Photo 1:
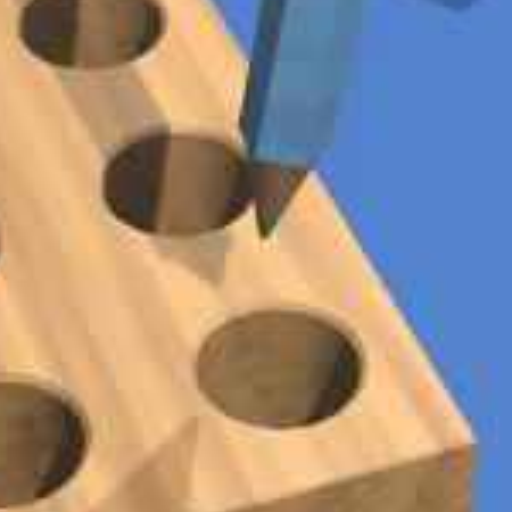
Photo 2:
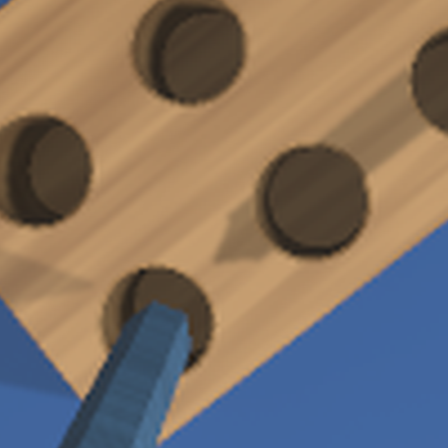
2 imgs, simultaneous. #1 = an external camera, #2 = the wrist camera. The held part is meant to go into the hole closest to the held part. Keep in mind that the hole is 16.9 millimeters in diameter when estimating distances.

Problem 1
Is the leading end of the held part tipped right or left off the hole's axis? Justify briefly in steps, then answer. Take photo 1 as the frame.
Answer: Leading end at [263, 235]
20 mm back along its center line: [295, 85]
If it were straight, that would be at [266, 82]
The difference has a component of 28.6 px right
At about 10.55 px/mm, that's 28.6 / 10.55 = 2.7 mm
Its tail end leans asin(2.7 / 20) = 8° that way, so its leading end points left
Answer: Left
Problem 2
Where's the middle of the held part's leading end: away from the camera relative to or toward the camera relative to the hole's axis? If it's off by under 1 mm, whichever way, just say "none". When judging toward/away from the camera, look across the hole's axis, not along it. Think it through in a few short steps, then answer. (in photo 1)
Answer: Leading end at [263, 235], hole at [278, 363]
Gap along the axis ≈ 13.6 mm
Pushed straight in, it lands at [261, 332]
Its miss has a component of 30.1 px away from the camera
Scale that way ≈ 7.05 px/mm
Offset = 30.1 / 7.05 = 4.3 mm
Answer: Away
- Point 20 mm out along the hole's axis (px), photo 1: [281, 218]
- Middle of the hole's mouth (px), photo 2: [156, 323]
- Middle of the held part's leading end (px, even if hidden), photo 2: [168, 312]
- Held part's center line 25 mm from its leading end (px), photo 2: [149, 355]
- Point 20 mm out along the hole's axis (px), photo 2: [136, 336]
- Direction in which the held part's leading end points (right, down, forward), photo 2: [0.03, -0.27, 0.96]
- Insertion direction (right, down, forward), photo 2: [0.05, -0.14, 0.99]
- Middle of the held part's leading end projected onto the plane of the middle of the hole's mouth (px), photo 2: [179, 304]
